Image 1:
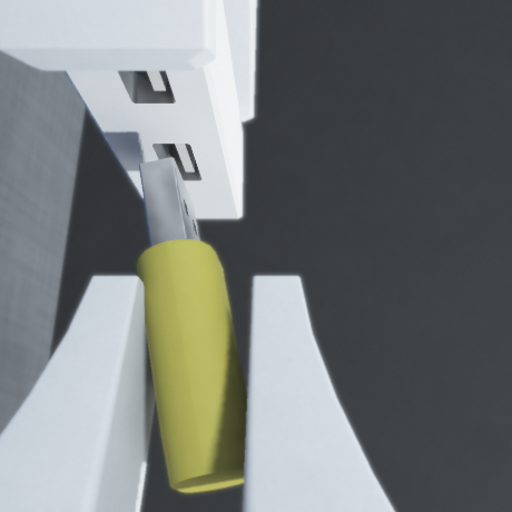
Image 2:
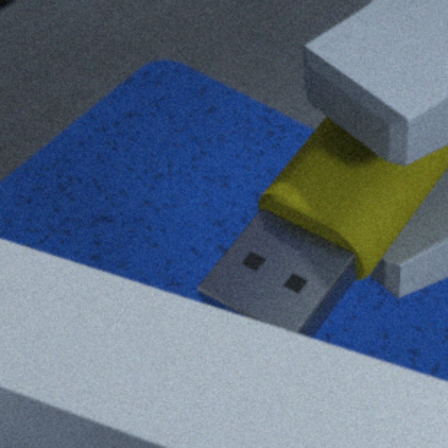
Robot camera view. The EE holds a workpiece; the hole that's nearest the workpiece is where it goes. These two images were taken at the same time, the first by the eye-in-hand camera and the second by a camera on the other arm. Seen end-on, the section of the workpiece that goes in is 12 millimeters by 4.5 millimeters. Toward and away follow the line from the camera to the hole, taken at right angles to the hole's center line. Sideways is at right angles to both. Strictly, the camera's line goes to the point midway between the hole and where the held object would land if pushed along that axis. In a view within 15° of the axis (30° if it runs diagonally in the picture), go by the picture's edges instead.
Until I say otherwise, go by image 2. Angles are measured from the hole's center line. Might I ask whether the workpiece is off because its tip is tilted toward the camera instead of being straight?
No
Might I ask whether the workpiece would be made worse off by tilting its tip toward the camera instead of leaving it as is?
No
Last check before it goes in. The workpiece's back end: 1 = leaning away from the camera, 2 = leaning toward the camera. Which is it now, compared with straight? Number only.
2
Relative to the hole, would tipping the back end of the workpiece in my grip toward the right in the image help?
No
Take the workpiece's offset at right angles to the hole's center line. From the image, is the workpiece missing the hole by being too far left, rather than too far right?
No
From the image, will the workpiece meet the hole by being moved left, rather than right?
Yes
